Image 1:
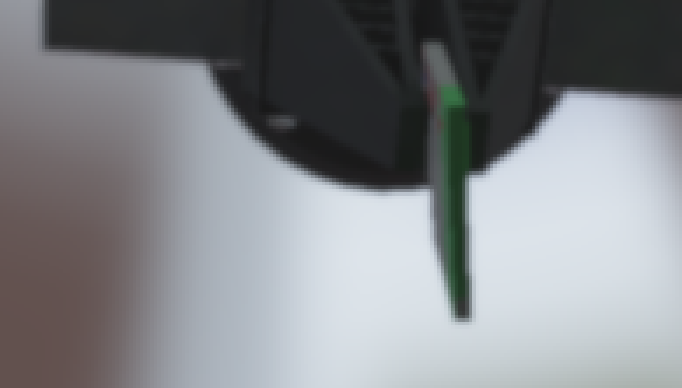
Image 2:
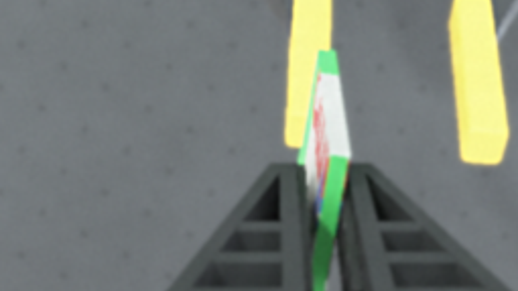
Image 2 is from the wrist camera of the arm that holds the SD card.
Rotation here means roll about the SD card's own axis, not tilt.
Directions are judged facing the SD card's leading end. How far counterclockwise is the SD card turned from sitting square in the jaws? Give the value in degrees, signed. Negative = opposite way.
9
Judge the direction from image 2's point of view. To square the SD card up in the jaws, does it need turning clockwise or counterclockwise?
counterclockwise
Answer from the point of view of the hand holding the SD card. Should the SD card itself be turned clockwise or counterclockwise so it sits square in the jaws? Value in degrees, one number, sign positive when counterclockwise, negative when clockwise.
9
